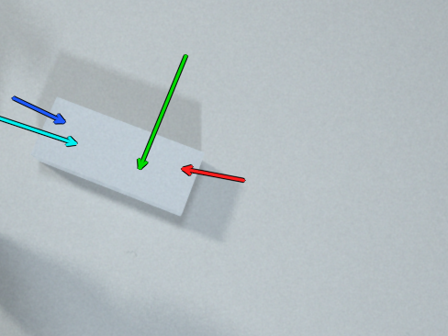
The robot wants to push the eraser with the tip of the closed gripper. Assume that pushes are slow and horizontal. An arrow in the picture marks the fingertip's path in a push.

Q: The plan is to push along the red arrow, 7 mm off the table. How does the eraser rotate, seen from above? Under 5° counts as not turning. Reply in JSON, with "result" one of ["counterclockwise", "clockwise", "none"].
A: {"result": "none"}
